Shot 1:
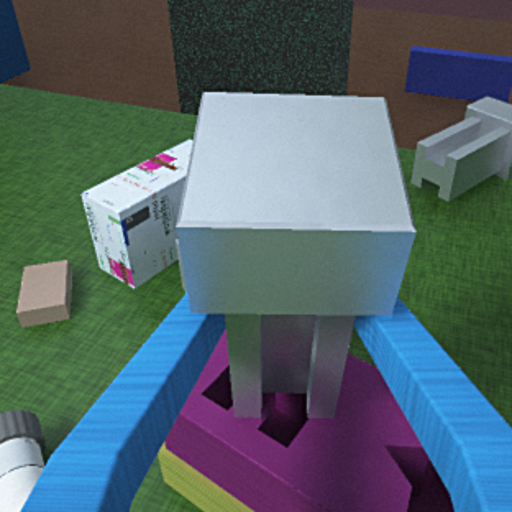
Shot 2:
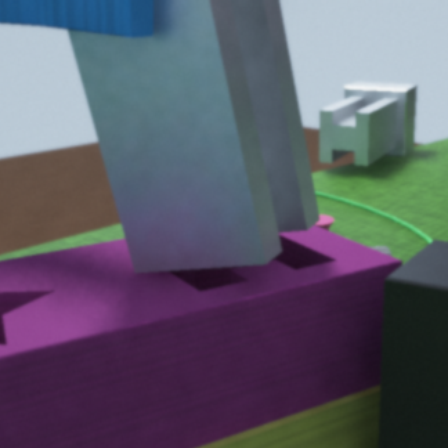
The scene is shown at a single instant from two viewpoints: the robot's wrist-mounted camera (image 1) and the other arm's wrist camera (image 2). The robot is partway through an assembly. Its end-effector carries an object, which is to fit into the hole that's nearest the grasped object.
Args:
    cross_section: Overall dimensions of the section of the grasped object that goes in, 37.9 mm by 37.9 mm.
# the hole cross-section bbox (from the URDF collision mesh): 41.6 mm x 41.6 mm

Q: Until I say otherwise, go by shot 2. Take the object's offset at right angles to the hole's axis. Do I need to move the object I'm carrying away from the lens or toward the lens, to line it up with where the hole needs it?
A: I need to move it away from the lens.
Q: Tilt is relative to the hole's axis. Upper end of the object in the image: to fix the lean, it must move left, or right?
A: right
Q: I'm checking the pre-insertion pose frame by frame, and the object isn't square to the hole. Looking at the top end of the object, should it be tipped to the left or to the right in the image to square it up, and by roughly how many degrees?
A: To the right, about 10°
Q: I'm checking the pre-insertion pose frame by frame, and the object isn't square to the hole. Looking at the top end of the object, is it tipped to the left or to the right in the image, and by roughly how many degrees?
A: To the left, about 10°
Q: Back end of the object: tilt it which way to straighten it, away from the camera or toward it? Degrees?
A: Toward the camera, 4°
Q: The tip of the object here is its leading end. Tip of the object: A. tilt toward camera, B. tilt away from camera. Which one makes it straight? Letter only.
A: B
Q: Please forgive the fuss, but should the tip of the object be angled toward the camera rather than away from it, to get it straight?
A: No
